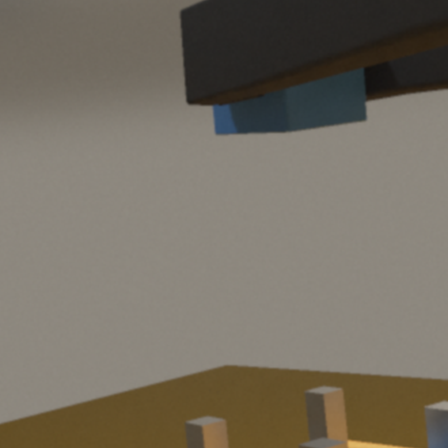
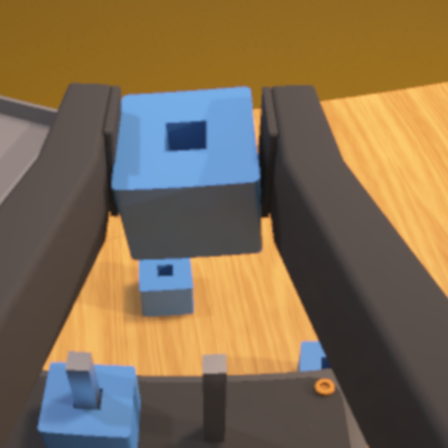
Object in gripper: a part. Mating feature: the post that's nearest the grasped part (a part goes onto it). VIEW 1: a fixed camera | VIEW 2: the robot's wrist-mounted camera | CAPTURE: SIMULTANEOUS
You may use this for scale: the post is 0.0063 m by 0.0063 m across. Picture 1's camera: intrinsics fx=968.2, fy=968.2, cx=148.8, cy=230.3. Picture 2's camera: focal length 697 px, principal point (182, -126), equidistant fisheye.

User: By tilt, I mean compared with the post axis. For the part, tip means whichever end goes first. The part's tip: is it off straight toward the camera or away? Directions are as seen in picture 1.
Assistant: Away, by 7°.
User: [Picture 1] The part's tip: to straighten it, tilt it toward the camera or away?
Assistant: Toward, by 7°.
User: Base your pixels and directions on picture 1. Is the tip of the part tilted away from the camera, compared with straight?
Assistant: Yes
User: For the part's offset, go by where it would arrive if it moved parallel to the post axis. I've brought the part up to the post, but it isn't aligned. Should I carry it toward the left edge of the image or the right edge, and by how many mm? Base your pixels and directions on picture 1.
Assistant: The right edge, 1.6 mm
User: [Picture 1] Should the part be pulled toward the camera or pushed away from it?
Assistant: pushed
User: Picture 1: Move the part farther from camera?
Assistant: Yes
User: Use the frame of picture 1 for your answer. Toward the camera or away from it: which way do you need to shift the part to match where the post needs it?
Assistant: Away
